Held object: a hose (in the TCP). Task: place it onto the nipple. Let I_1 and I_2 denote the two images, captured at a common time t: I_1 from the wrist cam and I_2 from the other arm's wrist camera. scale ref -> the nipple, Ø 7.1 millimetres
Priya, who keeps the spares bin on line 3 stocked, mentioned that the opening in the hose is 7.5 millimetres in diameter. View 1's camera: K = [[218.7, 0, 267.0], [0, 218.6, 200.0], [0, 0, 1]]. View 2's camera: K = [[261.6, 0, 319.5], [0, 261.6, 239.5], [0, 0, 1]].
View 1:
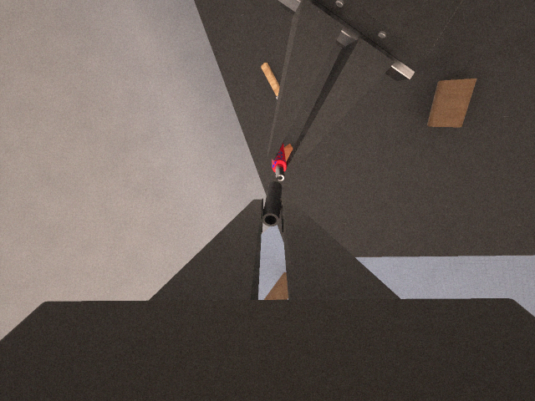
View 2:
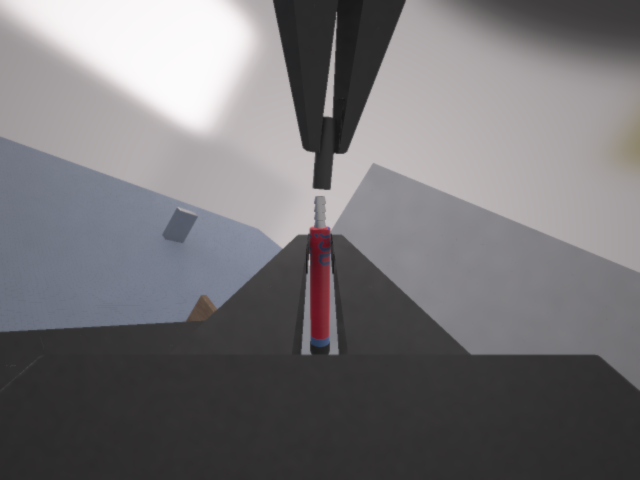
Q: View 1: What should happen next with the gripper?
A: Swing the hose's back end 5° to the right, pivoting on its leading end. Shift the hose 4.5 mm to the right and 5.7 mm nearer to the camera. Then slide it straight on.
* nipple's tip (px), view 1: (280, 178)
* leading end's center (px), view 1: (275, 187)
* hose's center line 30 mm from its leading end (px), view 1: (271, 211)
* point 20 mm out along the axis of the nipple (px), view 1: (281, 192)
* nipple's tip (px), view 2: (320, 196)
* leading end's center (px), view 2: (321, 189)
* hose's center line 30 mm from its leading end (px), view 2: (325, 136)
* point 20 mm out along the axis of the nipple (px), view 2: (320, 159)
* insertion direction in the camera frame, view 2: [0.00, 0.98, 0.21]
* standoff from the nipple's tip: 3.8 mm
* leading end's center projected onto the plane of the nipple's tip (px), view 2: (321, 195)
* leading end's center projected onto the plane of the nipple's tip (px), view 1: (275, 184)
